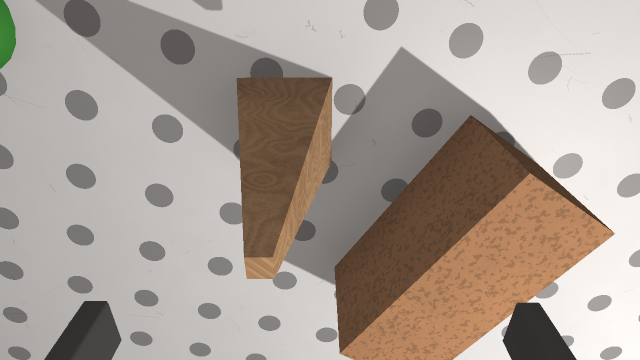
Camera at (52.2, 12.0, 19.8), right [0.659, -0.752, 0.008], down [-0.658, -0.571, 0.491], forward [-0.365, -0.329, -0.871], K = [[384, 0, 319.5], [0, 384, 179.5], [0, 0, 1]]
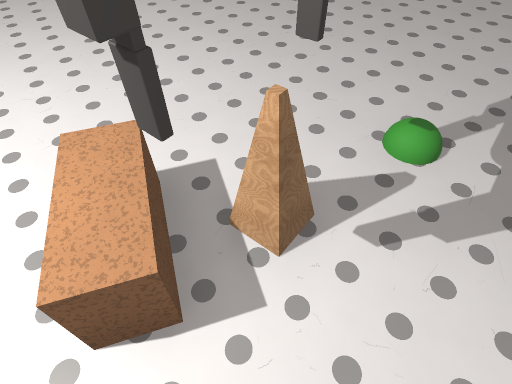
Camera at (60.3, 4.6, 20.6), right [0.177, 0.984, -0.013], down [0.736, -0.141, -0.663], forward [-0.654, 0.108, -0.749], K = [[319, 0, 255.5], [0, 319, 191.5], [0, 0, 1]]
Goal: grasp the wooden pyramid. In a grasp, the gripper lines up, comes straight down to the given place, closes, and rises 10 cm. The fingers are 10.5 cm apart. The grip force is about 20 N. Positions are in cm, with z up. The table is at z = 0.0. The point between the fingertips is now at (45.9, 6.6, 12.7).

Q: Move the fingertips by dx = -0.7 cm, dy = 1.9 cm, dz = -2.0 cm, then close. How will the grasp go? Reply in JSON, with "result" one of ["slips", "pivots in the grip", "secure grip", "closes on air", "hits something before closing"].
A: {"result": "secure grip"}
